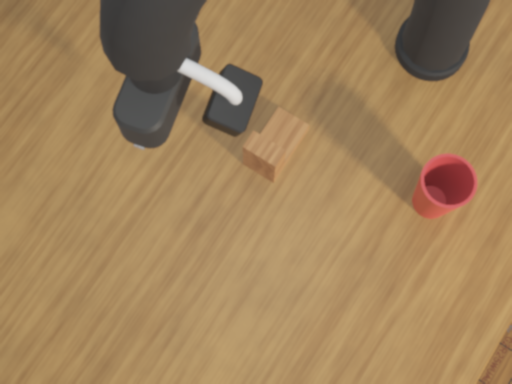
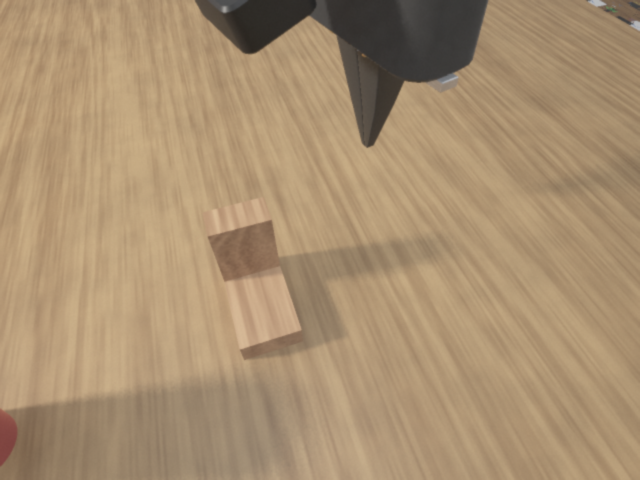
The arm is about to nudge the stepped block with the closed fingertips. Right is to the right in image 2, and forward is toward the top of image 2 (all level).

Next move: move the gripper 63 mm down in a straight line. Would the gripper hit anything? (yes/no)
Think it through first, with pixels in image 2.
Path of the gripper's tip: (367, 145) to (363, 204)
Height above the table: 80 mm to 17 mm
Nothing is in the way.
Answer: no
